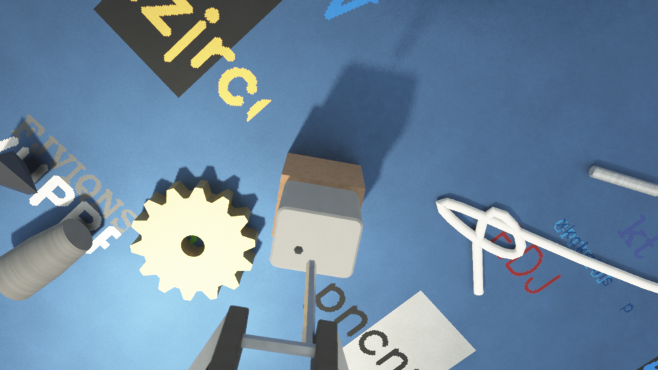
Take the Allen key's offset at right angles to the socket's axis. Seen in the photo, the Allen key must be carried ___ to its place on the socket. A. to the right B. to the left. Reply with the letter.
B
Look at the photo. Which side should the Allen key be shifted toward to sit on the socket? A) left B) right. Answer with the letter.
A
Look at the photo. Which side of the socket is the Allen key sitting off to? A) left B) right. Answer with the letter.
B
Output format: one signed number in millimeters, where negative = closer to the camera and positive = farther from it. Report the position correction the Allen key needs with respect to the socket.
4.3
